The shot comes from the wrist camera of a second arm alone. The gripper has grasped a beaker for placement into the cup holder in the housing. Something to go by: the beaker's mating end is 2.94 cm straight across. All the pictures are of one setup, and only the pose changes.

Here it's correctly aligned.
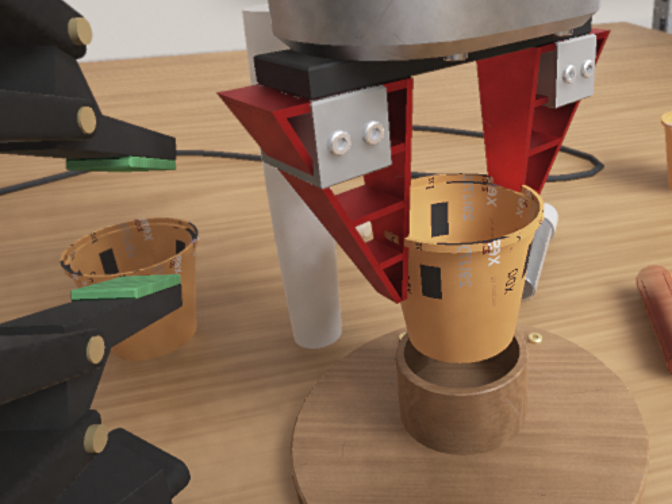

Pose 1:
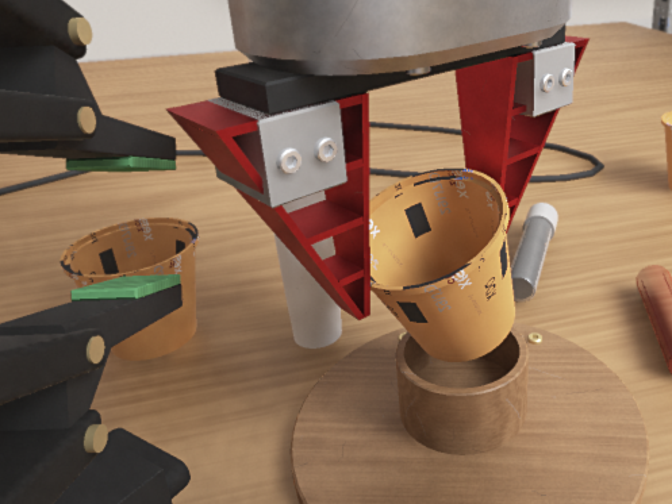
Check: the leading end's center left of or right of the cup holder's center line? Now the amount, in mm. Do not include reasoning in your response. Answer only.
right, 1.2 mm
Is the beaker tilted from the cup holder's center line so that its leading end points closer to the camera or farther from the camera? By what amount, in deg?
farther, 15°
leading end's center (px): x=465, y=318

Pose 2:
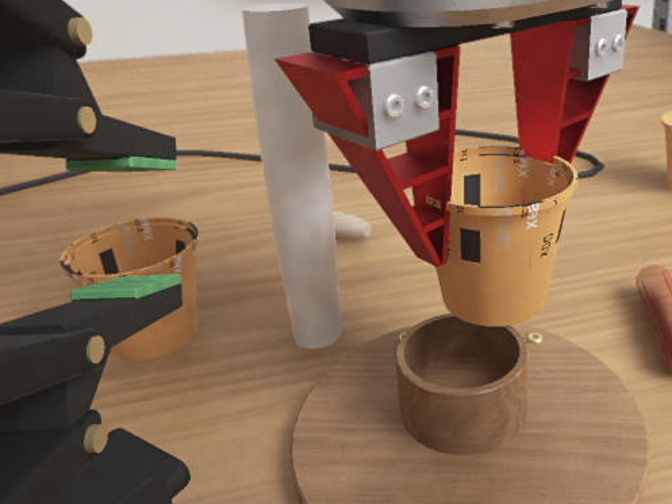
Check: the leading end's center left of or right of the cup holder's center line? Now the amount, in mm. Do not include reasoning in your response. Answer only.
right, 9.4 mm
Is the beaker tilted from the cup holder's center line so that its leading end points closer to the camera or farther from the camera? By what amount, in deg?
0°
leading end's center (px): x=493, y=296

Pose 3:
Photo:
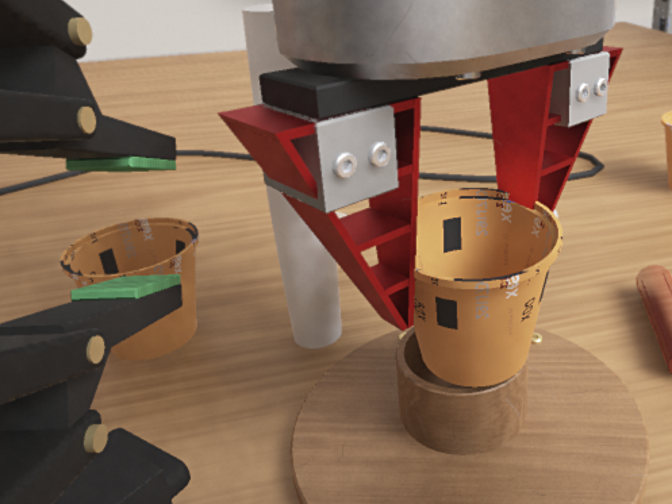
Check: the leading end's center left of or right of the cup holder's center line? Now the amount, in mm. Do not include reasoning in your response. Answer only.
right, 3.6 mm
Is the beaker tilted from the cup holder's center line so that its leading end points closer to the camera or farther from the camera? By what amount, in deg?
farther, 5°
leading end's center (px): x=474, y=347

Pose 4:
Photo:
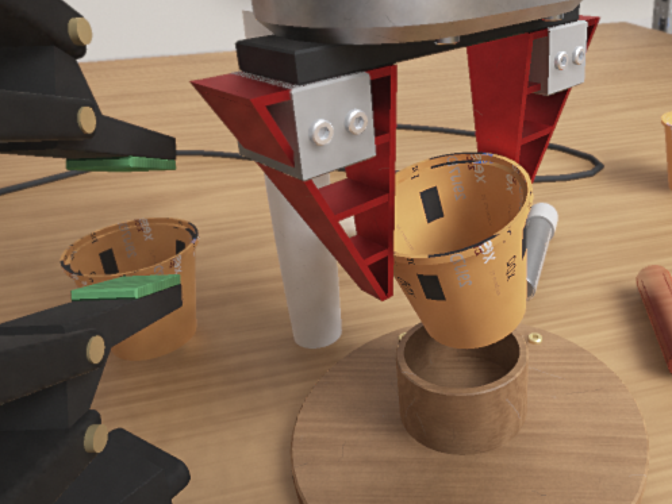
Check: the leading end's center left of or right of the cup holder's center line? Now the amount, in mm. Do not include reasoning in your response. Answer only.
right, 3.8 mm
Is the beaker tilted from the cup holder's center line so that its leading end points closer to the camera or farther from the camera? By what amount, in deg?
farther, 11°
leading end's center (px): x=474, y=308

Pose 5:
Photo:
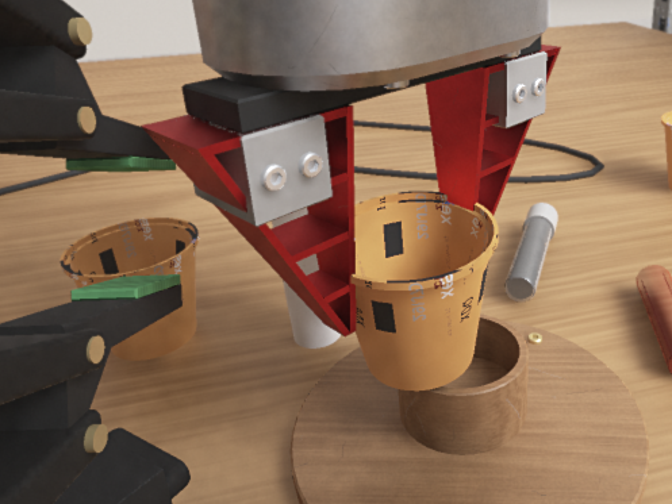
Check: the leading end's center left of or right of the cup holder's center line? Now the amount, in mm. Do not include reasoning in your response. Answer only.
left, 11.6 mm
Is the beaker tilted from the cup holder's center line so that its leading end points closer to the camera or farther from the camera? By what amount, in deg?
farther, 4°
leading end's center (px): x=419, y=351

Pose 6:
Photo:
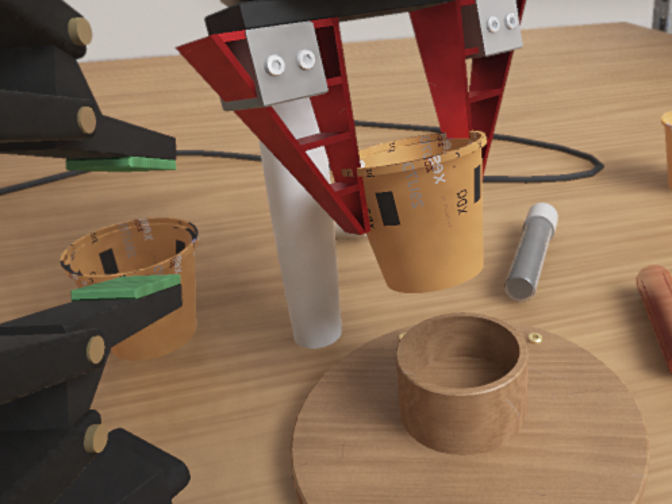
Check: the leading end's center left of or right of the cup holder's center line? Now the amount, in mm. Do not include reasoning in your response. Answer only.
left, 7.0 mm
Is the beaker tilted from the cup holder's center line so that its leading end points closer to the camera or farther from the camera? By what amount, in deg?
closer, 10°
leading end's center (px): x=434, y=272

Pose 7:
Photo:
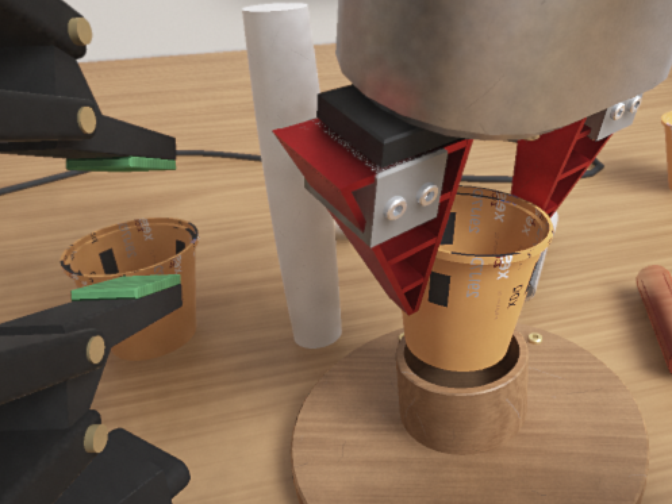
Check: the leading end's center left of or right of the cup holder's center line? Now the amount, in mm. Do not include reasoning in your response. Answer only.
left, 1.4 mm
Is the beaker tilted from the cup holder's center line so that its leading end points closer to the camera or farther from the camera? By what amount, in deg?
closer, 1°
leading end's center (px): x=456, y=338
